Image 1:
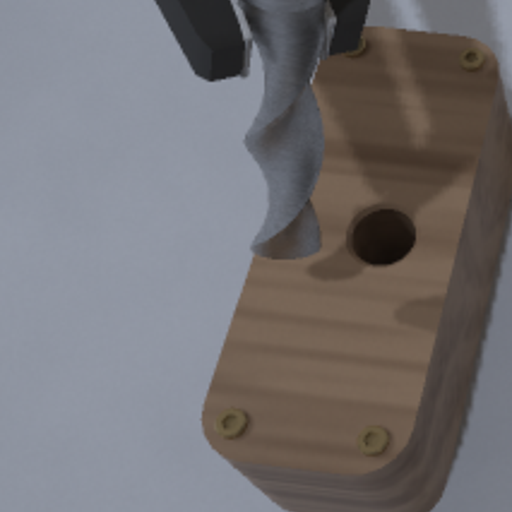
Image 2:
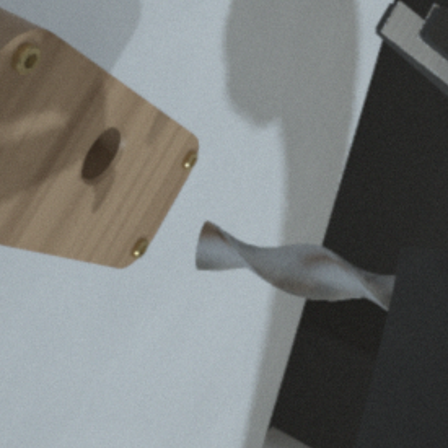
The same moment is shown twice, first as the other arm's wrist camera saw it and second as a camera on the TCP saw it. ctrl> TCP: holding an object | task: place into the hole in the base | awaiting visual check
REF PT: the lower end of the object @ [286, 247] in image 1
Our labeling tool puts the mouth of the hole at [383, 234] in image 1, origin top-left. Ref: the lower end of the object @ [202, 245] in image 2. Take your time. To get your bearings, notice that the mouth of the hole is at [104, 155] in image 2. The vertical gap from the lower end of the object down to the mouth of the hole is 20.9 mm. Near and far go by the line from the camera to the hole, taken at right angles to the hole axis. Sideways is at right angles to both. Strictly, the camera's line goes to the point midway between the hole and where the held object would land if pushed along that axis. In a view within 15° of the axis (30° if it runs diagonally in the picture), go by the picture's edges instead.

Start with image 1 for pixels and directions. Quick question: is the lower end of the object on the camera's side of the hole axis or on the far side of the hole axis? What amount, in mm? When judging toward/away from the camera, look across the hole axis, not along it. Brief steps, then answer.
Image 1: leading end at [286, 247], hole at [383, 234]
Image 2: leading end at [202, 245], hole at [104, 155]
Let g be the gap along the axis, d the offset away from image 1's camera, and s the offset to the right in image 1
s ≈ -13.8 mm
In image 1 it looks 4.0 mm out along the axis: 0.5 g + 0.87 d + 0.06 s = 4.0
In image 2 it looks 24.8 mm out along the axis: 0.88 g - 0.36 d - 0.3 s = 24.8
Solving: g = 20.8 mm, d = -6.4 mm
Final answer: camera's side, 6.4 mm

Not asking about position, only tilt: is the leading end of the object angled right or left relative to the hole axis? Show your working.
Leading end at [286, 247]
30 mm back along its center line: [284, 118]
If it were straight, that would be at [219, 140]
The difference has a component of 67.6 px right
At about 8.29 px/mm, that's 67.6 / 8.29 = 8.2 mm
Its rear end leans asin(8.2 / 30) = 16° that way, so its leading end points left
Final answer: left
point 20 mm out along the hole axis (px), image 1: [356, 175]
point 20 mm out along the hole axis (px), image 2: [193, 201]
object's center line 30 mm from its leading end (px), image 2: [342, 279]
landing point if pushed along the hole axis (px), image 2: [116, 199]
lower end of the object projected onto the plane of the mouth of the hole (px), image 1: [321, 303]

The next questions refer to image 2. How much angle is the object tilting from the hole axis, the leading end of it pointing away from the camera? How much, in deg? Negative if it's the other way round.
+10

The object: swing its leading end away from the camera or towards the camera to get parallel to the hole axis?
towards
